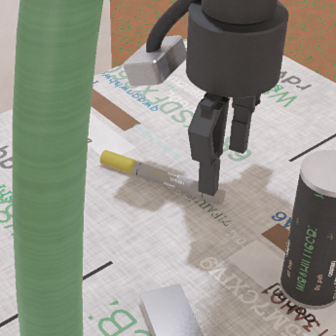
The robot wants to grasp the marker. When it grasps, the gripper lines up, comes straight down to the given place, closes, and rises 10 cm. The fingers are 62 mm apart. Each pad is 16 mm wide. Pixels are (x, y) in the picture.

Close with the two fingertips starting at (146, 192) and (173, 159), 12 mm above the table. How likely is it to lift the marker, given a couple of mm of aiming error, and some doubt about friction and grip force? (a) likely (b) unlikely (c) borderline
c
